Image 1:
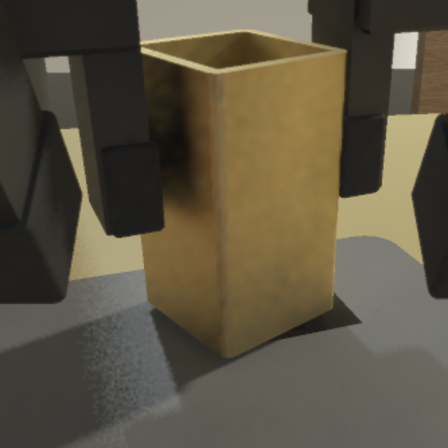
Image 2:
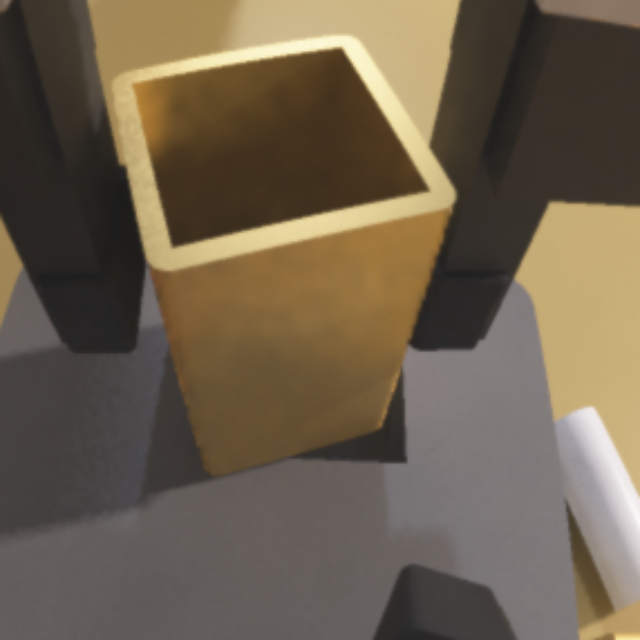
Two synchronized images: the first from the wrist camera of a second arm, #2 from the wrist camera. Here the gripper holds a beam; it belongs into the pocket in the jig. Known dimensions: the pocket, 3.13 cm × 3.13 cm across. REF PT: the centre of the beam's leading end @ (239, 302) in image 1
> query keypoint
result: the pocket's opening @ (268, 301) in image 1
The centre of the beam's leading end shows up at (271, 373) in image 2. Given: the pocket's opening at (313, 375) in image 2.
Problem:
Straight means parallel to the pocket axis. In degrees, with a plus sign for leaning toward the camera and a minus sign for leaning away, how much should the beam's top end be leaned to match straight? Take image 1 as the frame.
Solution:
-2°
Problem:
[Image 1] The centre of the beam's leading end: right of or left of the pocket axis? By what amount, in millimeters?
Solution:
Left, 6.4 mm
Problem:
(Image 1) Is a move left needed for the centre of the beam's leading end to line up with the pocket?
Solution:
No
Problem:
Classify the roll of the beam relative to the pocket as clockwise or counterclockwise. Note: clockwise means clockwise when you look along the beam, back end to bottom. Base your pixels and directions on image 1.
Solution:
Counterclockwise
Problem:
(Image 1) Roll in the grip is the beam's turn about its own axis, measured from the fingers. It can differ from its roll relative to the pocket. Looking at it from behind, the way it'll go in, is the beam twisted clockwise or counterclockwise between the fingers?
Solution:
counterclockwise
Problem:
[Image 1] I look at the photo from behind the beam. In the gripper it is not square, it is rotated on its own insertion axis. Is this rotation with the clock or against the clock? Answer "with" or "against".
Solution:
against
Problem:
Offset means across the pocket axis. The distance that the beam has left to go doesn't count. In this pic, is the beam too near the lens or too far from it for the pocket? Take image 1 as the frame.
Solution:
Too near
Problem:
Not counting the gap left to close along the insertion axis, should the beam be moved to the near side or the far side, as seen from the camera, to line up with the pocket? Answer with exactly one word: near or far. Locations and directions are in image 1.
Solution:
far
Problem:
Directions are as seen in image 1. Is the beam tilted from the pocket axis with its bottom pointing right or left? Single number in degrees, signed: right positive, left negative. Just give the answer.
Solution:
0
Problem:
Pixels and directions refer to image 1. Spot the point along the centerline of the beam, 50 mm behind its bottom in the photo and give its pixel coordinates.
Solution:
(233, 67)
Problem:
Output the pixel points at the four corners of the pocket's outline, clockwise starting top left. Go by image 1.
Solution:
(183, 282), (306, 262), (362, 322), (220, 352)
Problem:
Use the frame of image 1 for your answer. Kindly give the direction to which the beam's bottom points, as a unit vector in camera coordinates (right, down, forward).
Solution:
[-0.02, 0.87, 0.49]
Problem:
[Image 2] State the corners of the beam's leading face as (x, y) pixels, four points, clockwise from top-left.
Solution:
(165, 322), (326, 282), (386, 427), (207, 479)
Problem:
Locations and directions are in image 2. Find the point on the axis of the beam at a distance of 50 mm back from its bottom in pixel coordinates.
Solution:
(269, 153)
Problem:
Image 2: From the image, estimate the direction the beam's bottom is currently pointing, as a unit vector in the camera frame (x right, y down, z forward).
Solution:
[-0.05, 0.53, 0.85]
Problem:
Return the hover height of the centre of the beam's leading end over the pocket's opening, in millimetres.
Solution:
1.9 mm
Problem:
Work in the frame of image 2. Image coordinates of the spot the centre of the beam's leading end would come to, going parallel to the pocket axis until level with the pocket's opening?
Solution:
(271, 379)
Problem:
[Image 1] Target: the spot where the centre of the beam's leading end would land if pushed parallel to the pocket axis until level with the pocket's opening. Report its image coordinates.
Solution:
(239, 309)
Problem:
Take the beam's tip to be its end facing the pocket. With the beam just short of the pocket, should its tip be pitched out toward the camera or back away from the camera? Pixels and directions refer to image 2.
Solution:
Out toward the camera
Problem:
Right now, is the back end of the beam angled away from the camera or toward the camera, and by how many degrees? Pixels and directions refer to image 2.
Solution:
Toward the camera, 2 degrees
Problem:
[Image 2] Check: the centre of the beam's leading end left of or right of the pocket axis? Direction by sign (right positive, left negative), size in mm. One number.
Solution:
-7.1
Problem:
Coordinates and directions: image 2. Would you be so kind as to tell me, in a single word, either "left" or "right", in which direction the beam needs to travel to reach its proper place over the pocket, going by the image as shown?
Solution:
right
